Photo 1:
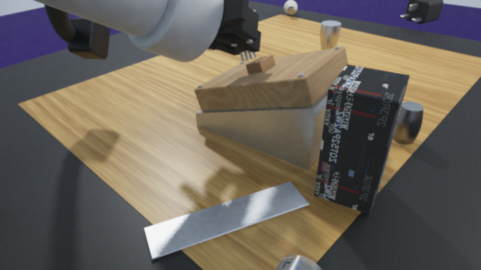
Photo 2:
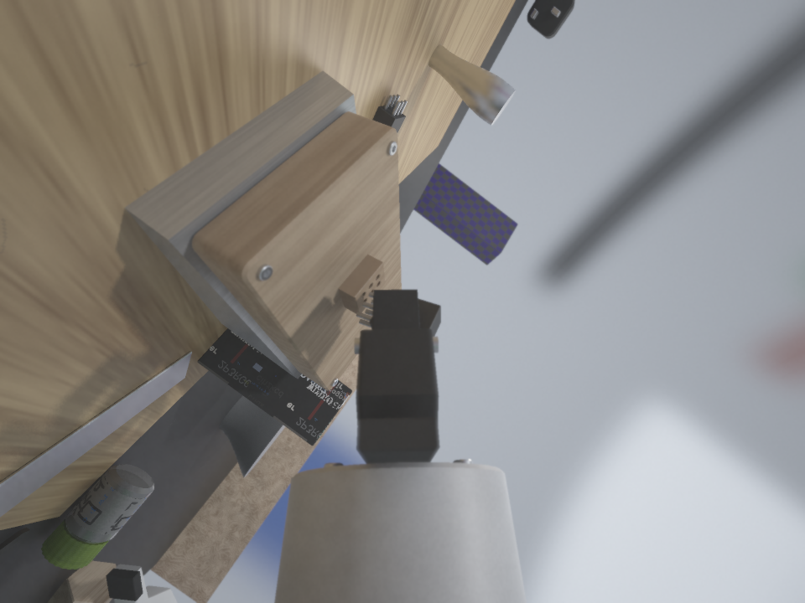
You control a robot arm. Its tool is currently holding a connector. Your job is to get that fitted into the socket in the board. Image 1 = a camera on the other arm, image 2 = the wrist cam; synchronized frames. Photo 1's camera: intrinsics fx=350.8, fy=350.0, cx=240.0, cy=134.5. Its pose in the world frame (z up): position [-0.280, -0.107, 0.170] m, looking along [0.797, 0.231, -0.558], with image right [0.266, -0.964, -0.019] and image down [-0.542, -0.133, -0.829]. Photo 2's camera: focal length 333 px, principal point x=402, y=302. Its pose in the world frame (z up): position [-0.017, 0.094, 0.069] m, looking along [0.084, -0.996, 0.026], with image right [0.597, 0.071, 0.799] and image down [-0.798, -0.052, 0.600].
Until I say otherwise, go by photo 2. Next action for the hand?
Swing the connector's back end 10 degrees toward the bottom of the picture and 3 degrees further from the camera, pivoting on its tip. Twist it 2 degrees anticlockwise, as seen from its back end. Shift the connector 8 mm toward the top of the picture and 6 mm further from the camera. Then guide it straight in.
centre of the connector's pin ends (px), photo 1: x=249, y=59
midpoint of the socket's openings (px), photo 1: x=259, y=59
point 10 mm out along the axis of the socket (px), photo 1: x=255, y=48
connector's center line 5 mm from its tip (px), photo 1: x=247, y=53
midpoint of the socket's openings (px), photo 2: x=371, y=289
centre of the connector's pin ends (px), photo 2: x=365, y=307
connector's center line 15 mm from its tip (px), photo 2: x=398, y=319
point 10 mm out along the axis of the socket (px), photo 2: x=391, y=300
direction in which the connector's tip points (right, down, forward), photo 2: [-0.90, -0.29, 0.32]
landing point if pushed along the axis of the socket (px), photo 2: x=357, y=303
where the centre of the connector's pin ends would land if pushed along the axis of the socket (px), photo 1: x=250, y=63
